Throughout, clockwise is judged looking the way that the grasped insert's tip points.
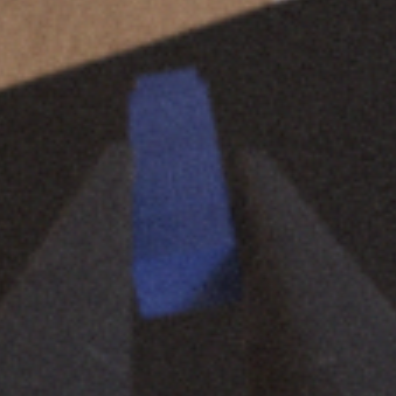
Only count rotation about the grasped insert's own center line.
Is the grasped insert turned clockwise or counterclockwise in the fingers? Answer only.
counterclockwise
